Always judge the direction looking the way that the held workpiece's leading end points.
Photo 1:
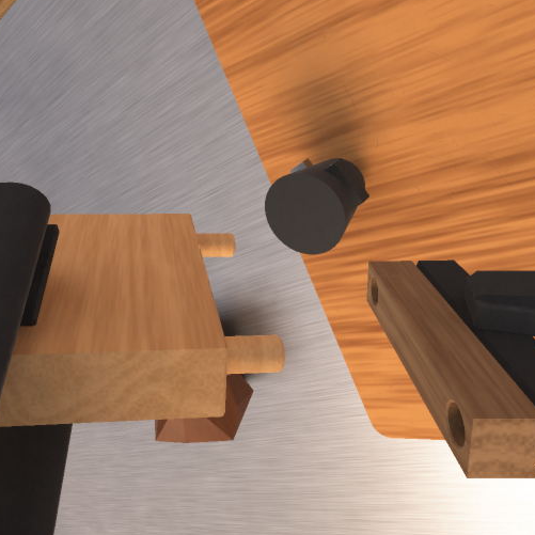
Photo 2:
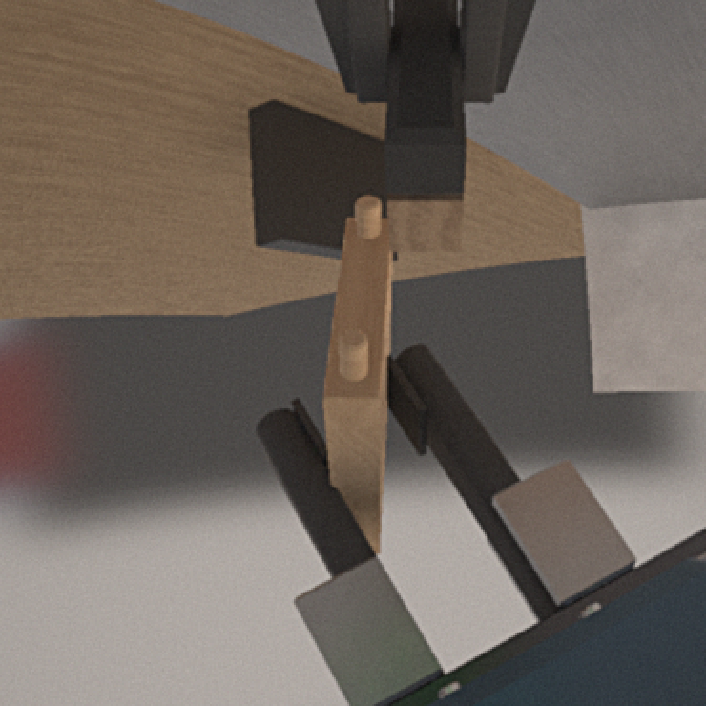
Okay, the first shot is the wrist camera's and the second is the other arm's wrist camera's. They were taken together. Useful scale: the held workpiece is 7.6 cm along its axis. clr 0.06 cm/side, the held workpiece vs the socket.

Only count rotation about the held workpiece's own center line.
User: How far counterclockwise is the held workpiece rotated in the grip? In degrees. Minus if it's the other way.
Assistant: 30
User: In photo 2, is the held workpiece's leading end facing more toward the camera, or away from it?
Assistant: Toward
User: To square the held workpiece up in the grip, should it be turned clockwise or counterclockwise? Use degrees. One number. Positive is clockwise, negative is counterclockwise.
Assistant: 30
